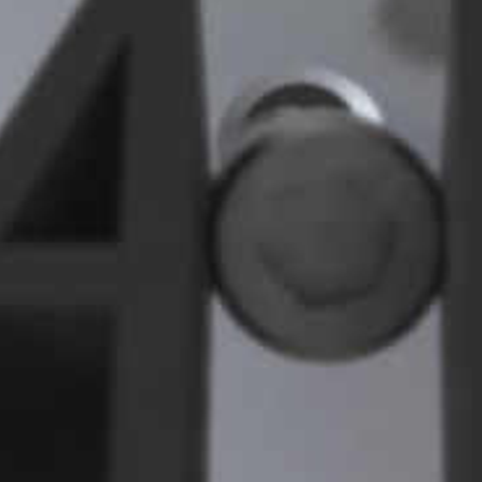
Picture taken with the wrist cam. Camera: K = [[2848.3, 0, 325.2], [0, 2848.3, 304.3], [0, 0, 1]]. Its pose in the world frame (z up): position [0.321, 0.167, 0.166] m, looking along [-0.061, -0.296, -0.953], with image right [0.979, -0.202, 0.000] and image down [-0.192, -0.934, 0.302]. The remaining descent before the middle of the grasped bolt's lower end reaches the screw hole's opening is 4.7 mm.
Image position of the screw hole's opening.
(301, 149)

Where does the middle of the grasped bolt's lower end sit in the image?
(289, 165)

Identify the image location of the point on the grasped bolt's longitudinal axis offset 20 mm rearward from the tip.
(308, 202)

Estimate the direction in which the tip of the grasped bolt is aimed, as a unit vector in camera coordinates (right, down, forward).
[-0.05, -0.13, 0.99]

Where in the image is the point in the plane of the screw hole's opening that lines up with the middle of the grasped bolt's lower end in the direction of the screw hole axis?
(290, 142)

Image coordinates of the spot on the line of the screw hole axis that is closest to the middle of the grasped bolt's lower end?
(300, 173)

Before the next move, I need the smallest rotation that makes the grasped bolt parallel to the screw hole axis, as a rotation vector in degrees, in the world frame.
[9, -5, 0]

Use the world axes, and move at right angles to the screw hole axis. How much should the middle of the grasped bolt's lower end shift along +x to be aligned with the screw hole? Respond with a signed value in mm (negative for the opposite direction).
0.4

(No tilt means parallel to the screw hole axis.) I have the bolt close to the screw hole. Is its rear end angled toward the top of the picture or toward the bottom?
Top

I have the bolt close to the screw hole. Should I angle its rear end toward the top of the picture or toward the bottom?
Bottom

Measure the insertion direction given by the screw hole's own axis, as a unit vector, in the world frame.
[0.00, 0.00, -1.00]

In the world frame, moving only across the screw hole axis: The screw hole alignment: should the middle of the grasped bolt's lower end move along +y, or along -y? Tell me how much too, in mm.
0.5 mm -y

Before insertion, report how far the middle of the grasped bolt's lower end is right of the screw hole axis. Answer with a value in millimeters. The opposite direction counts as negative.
-0.5
